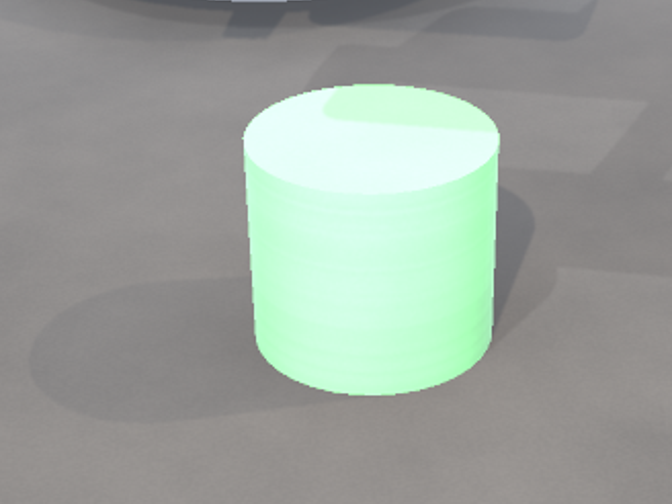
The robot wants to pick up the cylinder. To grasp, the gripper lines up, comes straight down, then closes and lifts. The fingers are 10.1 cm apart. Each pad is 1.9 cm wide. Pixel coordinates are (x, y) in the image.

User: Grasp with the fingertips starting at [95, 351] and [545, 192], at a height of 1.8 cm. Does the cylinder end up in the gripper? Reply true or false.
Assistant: true
